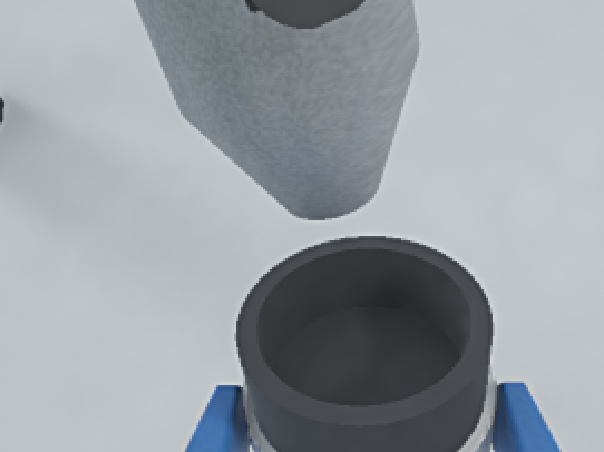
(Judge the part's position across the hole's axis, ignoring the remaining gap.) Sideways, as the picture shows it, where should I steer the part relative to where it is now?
Further right
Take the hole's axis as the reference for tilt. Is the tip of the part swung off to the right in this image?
Yes.
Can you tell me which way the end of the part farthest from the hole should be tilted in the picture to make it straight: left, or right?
Right
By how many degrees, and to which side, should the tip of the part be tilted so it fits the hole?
9° to the left
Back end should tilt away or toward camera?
toward
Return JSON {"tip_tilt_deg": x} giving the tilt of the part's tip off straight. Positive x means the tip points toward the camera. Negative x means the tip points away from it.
{"tip_tilt_deg": 4}
